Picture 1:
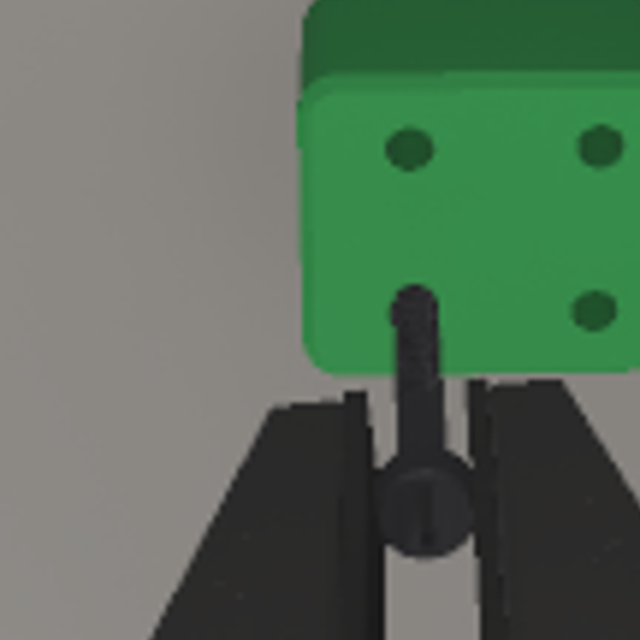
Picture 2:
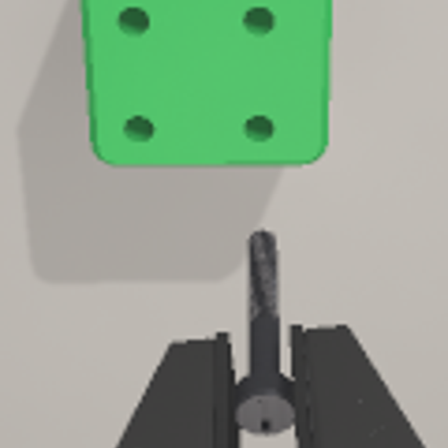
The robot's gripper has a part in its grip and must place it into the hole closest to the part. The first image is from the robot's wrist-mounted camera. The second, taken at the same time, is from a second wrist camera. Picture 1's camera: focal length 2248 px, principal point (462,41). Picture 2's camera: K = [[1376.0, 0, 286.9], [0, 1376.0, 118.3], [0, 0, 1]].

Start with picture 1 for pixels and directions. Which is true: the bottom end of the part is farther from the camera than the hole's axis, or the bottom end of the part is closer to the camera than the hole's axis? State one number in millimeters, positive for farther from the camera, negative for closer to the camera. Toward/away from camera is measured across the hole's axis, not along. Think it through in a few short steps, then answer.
Picture 1: tip at (414,303), hole at (410,149)
Picture 2: tip at (262,240), hole at (258,128)
Let g be the gap along the axis, d the offset away from picture 1's camera, and s the offset to the right in picture 1
s ≈ -0.2 mm
In picture 1 it looks 13.2 mm out along the axis: 0.46 g + 0.89 d = 13.2
In picture 2 it looks 15.5 mm out along the axis: 0.51 g - 0.86 d + 0.01 s = 15.5
Solving: g = 29.6 mm, d = -0.5 mm
Answer: -0.5

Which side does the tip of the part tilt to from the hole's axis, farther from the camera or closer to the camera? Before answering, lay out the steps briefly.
If it were straight, the part would be seen about 31° from end-on
It's seen about 28° from end-on
Its back end leans 31 - 28 = 3° closer to the camera, so its tip points farther from the camera
Answer: Farther

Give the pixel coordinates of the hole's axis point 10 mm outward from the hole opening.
(412,198)

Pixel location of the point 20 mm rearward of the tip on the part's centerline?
(421,424)

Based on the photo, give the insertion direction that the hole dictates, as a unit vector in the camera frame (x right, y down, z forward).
[-0.04, -0.41, 0.91]

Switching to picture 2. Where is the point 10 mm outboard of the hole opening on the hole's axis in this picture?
(259,162)

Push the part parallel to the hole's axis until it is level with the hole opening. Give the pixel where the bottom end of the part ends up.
(260,130)

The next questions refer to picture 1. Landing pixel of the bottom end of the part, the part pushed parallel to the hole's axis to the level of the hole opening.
(408,146)

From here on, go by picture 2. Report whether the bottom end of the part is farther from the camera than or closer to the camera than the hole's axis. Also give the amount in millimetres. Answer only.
0.3 mm farther
